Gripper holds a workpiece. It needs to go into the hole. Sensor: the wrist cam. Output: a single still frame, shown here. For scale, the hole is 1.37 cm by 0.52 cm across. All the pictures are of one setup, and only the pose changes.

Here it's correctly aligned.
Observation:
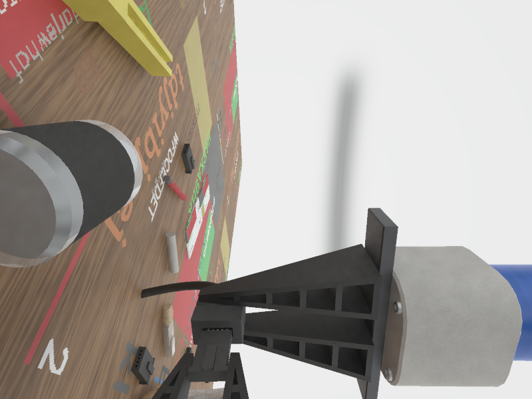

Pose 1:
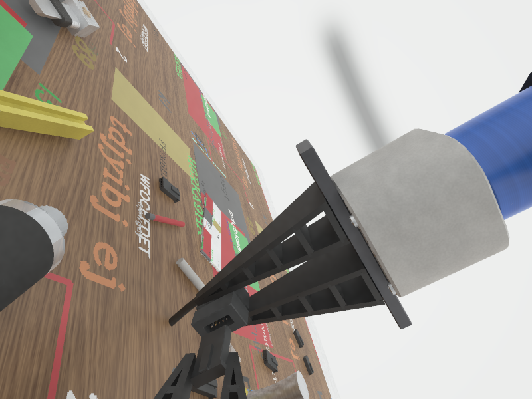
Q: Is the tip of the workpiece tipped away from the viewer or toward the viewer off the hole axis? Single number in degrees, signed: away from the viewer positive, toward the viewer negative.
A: 0.0

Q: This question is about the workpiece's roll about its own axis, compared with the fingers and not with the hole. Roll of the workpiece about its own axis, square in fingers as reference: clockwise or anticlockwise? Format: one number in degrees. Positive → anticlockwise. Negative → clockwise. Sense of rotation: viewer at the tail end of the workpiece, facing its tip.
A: 30.3

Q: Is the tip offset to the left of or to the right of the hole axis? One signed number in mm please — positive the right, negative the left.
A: -0.2

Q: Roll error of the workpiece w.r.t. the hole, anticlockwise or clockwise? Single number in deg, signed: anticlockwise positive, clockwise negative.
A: 0.0

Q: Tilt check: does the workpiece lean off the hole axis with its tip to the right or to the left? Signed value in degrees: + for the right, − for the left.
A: -0.2

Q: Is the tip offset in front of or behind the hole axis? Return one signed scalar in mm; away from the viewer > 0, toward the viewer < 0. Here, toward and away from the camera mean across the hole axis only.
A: 0.2

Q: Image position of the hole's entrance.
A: (219, 325)

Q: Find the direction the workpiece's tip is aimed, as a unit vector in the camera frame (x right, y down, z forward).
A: [-0.01, -0.31, 0.95]

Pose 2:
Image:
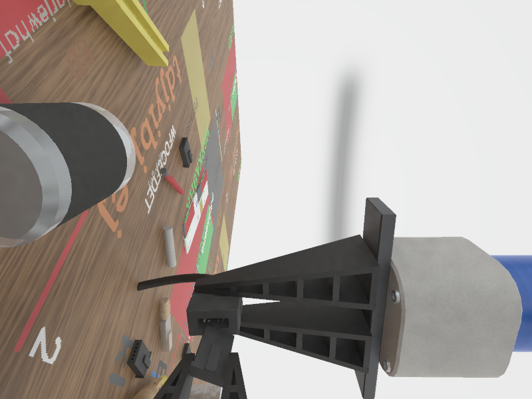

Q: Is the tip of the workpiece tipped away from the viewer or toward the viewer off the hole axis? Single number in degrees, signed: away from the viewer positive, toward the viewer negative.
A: -1.1

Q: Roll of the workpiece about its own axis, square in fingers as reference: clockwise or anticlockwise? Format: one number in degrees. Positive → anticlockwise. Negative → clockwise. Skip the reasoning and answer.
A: -23.6

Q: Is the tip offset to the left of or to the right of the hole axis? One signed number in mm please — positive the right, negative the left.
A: 3.5

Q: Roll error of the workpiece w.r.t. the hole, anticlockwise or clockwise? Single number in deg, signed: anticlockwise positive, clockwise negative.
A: -23.6

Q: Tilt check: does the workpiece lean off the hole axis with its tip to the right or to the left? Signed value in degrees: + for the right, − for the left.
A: 3.4

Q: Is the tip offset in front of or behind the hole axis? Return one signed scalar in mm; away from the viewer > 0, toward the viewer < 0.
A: 4.4

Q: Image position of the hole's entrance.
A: (212, 323)

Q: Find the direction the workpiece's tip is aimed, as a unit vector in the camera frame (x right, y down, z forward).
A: [0.06, -0.31, 0.95]
